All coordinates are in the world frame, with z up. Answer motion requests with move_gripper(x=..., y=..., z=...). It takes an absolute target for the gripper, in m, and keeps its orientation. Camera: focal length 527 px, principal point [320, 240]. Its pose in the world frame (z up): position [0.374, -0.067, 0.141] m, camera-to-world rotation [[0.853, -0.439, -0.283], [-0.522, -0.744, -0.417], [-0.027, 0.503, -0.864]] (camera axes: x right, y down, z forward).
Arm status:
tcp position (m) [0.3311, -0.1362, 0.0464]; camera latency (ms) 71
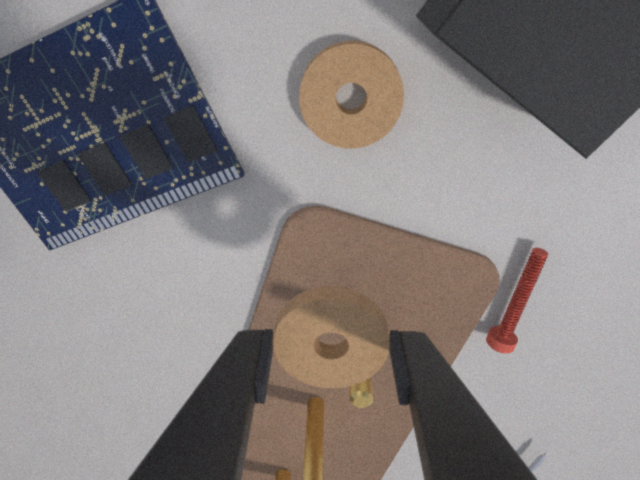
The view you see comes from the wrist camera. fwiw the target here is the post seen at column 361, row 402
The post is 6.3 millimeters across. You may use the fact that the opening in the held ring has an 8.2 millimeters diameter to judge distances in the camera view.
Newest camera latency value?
71 ms
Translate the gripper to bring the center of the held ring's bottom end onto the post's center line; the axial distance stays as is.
move_gripper(x=0.3249, y=-0.1622, z=0.0464)
